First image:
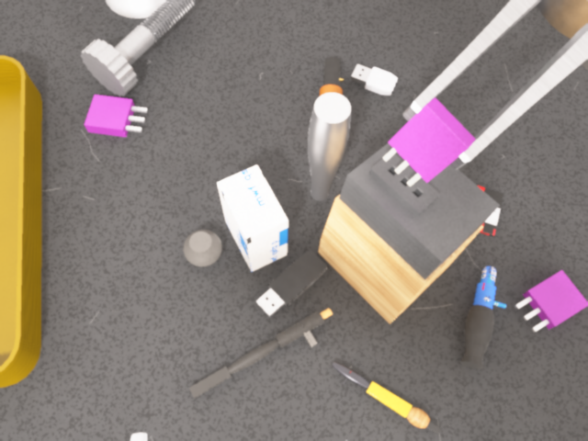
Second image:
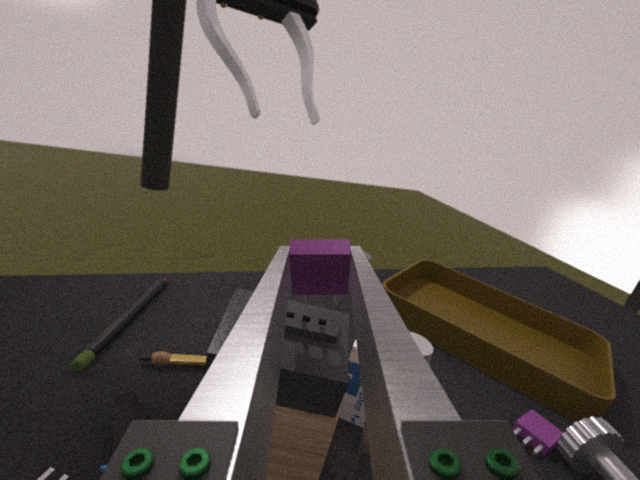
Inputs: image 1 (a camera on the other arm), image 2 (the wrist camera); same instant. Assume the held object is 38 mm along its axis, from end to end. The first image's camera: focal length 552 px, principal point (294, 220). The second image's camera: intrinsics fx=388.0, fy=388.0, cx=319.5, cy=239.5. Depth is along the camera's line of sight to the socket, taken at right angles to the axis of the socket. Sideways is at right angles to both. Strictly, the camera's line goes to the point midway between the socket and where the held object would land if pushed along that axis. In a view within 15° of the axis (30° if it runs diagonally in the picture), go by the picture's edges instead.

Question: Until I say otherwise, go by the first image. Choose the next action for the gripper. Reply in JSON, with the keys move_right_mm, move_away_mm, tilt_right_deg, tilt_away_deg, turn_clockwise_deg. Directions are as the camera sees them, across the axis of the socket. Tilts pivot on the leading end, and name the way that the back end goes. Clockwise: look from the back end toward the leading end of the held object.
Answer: {"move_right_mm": 5.5, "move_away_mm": 3.0, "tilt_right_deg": -16, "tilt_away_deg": -13, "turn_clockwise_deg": 6}
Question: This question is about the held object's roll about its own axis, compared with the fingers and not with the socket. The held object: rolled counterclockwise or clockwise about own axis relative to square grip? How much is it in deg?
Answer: 0°
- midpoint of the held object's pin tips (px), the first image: (397, 171)
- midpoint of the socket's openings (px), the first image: (405, 181)
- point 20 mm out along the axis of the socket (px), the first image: (418, 157)
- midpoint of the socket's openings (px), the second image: (306, 318)
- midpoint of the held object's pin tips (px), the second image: (320, 301)
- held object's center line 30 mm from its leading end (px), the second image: (320, 258)
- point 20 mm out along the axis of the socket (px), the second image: (315, 285)
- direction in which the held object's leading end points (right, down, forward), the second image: [0.00, 0.72, 0.70]
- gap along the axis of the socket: 8.2 mm
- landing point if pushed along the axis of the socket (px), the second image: (316, 314)
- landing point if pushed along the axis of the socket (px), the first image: (392, 180)
